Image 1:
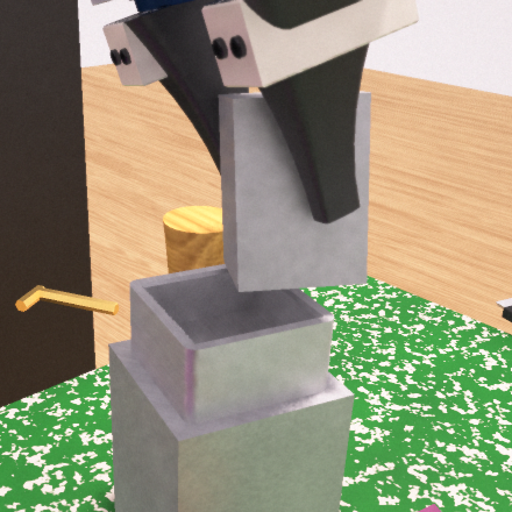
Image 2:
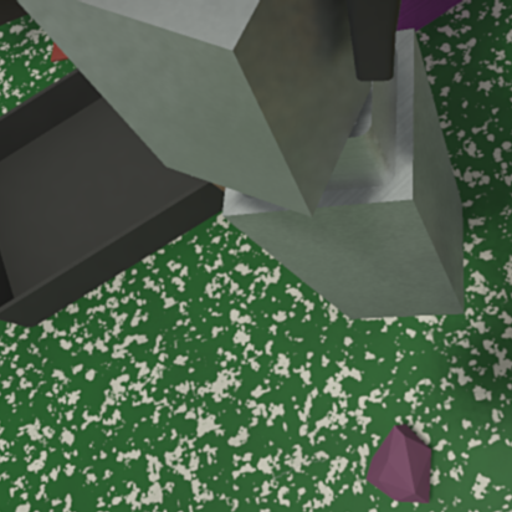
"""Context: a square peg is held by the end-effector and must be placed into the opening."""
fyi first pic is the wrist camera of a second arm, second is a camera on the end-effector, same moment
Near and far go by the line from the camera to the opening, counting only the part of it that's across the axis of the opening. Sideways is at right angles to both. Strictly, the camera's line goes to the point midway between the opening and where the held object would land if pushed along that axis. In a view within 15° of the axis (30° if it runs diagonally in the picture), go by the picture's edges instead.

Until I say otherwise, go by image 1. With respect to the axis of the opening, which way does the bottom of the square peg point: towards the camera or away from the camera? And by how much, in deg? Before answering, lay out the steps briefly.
Bottom at [290, 271]
30 mm back along its center line: [289, 162]
If it were straight, that would be at [298, 166]
The difference has a component of 5.7 px away from the camera
At about 1.12 px/mm, that's 5.7 / 1.12 = 5.1 mm
Its back end leans asin(5.1 / 30) = 10° that way, so its bottom points towards the camera
Answer: 10° towards

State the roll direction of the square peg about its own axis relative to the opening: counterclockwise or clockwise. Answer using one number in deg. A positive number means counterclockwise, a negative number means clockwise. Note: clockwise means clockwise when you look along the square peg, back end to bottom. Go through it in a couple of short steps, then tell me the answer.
Across its bottom, its midline runs from [230, 275] to [349, 268]
Matched to the opening, that would run from [236, 280] to [340, 263]
So it's rolled about 20° clockwise
Answer: -20

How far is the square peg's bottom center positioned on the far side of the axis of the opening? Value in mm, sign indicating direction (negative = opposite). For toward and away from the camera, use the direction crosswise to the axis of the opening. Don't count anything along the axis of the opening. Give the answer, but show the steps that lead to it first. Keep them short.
Image 1: bottom at [290, 271], opening at [228, 299]
Image 2: bottom at [271, 125], opening at [285, 65]
Let g be the gap along the axis, d the offset away from image 1's camera, and s the offset to the right in image 1
s ≈ 16.4 mm
In image 1 it looks 8.3 mm out along the axis: 0.89 g + 0.45 d - 0.02 s = 8.3
In image 2 it looks -8.3 mm out along the axis: 0.73 g - 0.6 d - 0.34 s = -8.3
Solving: g = 4.6 mm, d = 10.1 mm
Answer: 10.1

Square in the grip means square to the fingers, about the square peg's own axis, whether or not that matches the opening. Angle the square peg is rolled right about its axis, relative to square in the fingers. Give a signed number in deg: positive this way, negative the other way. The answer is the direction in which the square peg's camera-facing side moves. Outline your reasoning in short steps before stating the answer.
Across its bottom, its midline runs from [230, 275] to [349, 268]
Square in the fingers, that would run from [236, 280] to [340, 263]
So it's rolled about 20° left
Answer: -20

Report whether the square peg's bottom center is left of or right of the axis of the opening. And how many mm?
16.4 mm right
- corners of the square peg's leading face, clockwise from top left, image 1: [223, 261], [334, 254], [366, 283], [238, 292]
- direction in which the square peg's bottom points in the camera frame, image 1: [0.04, 0.95, 0.30]
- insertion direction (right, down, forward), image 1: [-0.02, 0.88, 0.47]
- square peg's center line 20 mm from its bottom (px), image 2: [240, 60]
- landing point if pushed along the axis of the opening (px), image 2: [280, 137]
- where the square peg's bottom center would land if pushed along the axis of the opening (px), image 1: [289, 286]

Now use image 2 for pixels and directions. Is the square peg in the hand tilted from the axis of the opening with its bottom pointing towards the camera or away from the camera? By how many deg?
7° away

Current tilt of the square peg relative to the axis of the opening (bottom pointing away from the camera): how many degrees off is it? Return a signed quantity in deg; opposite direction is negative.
7

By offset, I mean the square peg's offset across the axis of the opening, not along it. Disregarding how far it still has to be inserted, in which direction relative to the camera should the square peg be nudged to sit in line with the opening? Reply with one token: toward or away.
away

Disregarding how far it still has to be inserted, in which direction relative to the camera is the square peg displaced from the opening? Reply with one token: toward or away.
toward

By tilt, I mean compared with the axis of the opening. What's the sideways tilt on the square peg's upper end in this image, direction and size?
Right, 8°

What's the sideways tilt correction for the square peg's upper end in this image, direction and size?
Left, 8°
